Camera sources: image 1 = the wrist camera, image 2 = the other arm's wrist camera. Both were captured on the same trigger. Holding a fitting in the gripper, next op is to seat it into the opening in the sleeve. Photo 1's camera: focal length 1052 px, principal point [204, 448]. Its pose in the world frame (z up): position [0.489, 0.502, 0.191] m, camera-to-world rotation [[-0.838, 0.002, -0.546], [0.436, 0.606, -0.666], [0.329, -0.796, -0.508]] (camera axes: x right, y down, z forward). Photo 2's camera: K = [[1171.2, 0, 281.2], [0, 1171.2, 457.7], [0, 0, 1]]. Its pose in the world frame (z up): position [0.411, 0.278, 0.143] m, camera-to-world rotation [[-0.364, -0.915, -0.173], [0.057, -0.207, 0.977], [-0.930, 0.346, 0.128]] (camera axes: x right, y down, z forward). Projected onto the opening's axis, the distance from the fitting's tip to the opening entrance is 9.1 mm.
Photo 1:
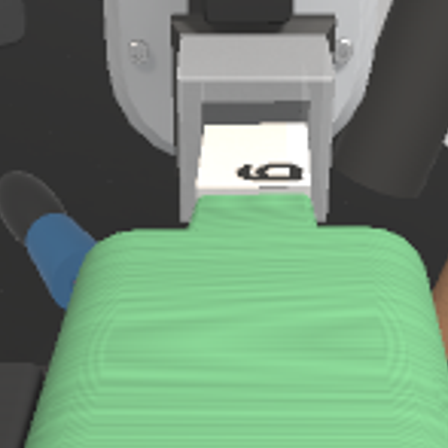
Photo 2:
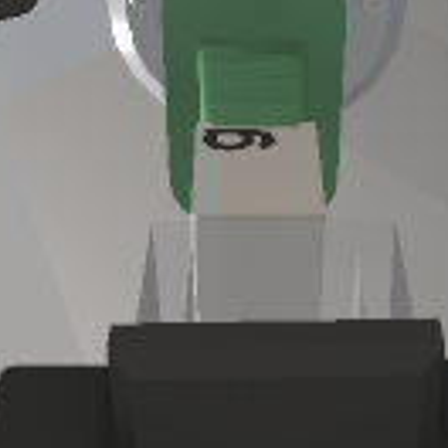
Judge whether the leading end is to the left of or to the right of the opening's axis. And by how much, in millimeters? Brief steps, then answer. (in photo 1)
Leading end at [256, 170], opening at [254, 153]
Gap along the axis ≈ 9.1 mm
Pushed straight in, it lands at [254, 142]
Its miss has a component of 0.7 px right
Scale that way ≈ 7.36 px/mm
Offset = 0.7 / 7.36 = 0.1 mm
Answer: right, 0.1 mm
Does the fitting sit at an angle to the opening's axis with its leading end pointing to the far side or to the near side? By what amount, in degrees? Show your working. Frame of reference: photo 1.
Leading end at [256, 170]
50 mm back along its center line: [248, 391]
If it were straight, that would be at [268, 398]
The difference has a component of 7.3 px to the near side
At about 8.89 px/mm, that's 7.3 / 8.89 = 0.8 mm
Its tail end leans asin(0.8 / 50) = 1° that way, so its leading end points to the far side
Answer: far side, 1°
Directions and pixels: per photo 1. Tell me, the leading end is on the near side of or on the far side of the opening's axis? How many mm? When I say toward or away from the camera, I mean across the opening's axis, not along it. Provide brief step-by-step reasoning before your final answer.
Photo 1: leading end at [256, 170], opening at [254, 153]
Photo 2: leading end at [258, 270], opening at [275, 320]
Let g be the gap along the axis, d the offset away from photo 1's camera, and s the offset to the right in photo 1
s ≈ 0.1 mm
In photo 1 it looks 2.1 mm out along the axis: 0.39 g + 0.92 d = 2.1
In photo 2 it looks 4.9 mm out along the axis: 0.53 g - 0.06 d - 0.85 s = 4.9
Solving: g = 9.2 mm, d = -1.6 mm
Answer: near side, 1.6 mm
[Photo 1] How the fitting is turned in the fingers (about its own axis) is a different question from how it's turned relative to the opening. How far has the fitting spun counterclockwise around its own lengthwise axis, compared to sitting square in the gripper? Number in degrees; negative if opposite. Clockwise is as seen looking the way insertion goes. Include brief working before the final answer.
Across its leading end, its midline runs from [209, 171] to [303, 169]
Square in the fingers, that would run from [209, 171] to [303, 169]
So it's rolled about 0°
Answer: 0
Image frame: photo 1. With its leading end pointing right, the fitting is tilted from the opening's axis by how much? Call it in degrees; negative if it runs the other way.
+2
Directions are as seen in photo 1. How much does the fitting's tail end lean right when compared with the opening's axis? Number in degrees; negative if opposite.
-2
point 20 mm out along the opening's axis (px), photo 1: [258, 220]
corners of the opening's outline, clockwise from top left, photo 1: [200, 101], [310, 101], [305, 202], [202, 203]
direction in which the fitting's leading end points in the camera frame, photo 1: [0.05, -0.61, 0.79]
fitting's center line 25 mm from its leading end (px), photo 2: [255, 153]
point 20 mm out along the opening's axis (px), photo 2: [273, 218]
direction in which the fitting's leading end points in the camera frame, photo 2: [0.03, 0.65, -0.76]
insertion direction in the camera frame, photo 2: [0.01, 0.63, -0.78]
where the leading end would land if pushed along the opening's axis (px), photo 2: [258, 320]
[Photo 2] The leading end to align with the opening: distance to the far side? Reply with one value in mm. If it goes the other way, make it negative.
0.0
